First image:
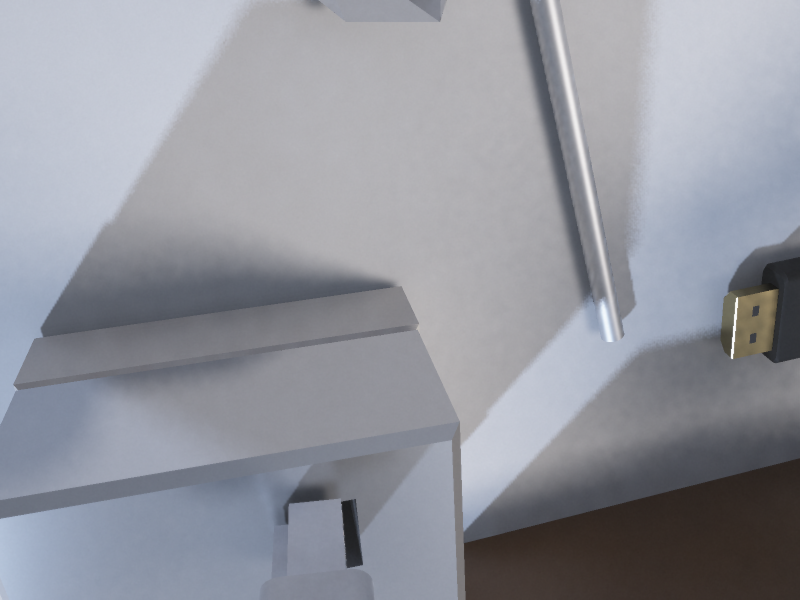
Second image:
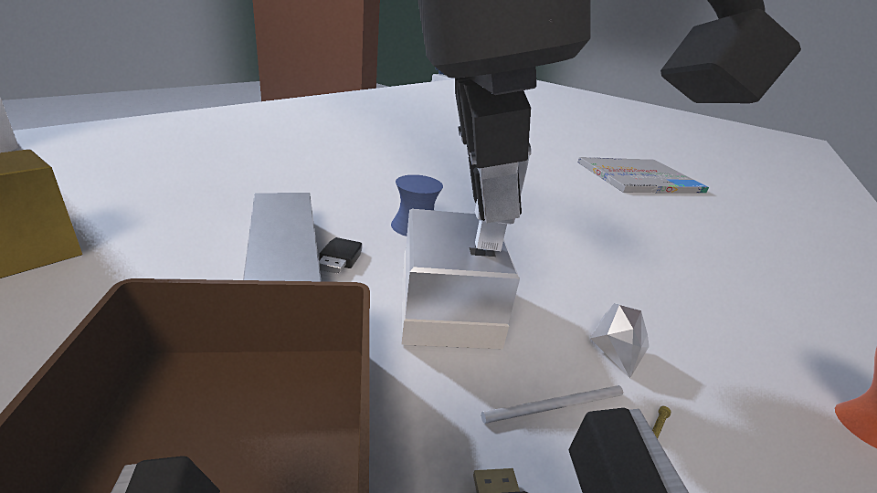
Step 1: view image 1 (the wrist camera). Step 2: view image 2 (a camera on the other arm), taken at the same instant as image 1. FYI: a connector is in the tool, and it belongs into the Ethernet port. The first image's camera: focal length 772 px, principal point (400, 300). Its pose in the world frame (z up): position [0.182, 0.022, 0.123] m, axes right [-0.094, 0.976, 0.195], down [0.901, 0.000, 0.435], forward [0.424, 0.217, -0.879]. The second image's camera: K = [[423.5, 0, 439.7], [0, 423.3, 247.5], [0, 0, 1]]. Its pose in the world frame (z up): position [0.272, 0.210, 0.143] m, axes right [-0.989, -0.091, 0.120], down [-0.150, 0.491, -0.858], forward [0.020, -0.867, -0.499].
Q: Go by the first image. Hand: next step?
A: Swing the connector's back end 4.7 degrees right, pivoting on its tip. Move the connector 2.0 mm right and 2.6 mm farther from the camera. Then slide it straight in.
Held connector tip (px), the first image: (318, 535)
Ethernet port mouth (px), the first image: (334, 537)
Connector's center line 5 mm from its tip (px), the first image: (319, 562)
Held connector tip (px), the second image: (487, 247)
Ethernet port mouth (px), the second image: (482, 252)
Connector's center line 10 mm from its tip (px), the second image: (491, 227)
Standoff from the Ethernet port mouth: 1.7 mm
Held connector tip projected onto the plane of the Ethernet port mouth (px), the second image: (487, 250)
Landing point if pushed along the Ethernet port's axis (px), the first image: (317, 526)
